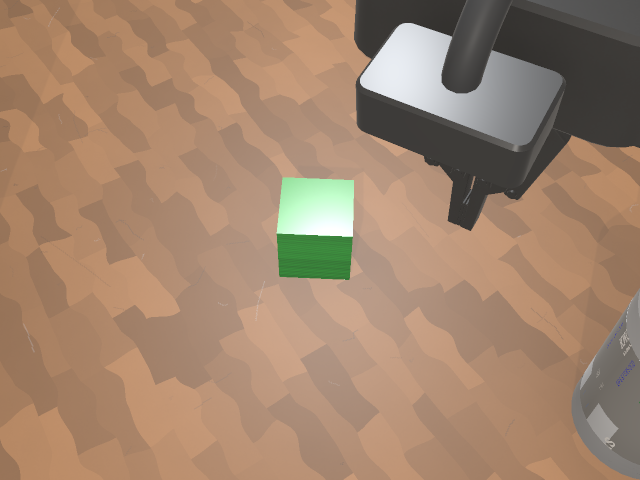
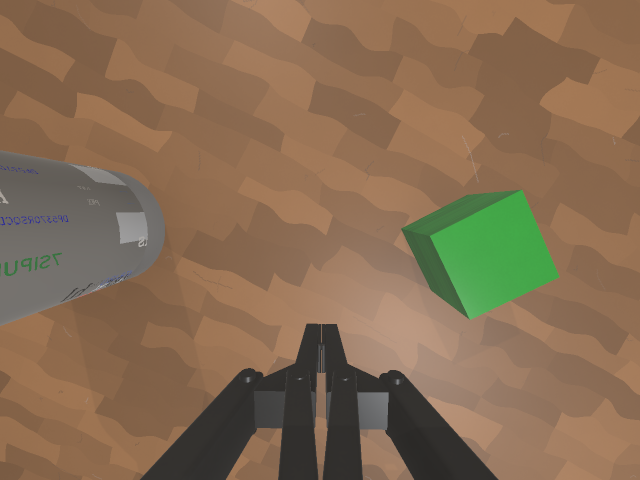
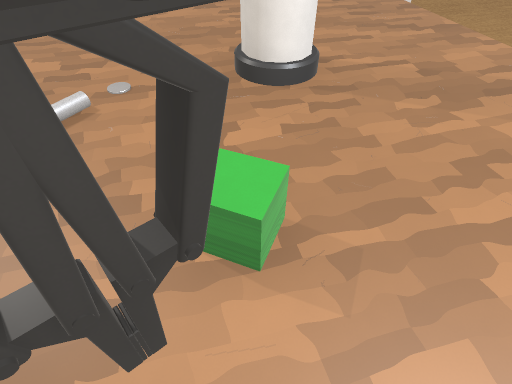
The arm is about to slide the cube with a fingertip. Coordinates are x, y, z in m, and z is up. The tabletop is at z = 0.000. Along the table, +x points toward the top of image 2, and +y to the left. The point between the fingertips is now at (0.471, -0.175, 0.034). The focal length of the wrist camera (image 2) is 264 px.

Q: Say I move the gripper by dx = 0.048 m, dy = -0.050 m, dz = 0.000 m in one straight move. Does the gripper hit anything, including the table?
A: Yes

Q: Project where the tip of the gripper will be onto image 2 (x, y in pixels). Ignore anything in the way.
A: (439, 228)

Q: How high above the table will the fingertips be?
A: 0.034 m
